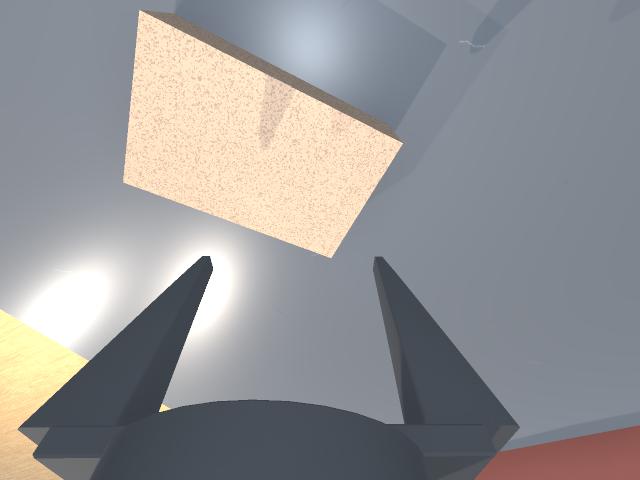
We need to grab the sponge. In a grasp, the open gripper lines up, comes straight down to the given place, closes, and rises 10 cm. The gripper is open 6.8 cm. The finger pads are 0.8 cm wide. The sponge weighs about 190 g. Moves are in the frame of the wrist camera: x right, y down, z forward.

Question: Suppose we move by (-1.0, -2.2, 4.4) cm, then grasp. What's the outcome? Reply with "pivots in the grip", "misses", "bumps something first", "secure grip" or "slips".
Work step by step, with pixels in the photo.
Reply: Open fingertips: (222, 218) and (343, 218)
Their height above the table: 1.7 cm
Way in: a finger hits the sponge at (348, 226).
Answer: bumps something first

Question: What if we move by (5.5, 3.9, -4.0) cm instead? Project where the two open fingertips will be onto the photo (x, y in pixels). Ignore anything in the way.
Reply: (353, 410) and (588, 410)

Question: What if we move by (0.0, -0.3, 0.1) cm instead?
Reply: (212, 255) and (373, 256)
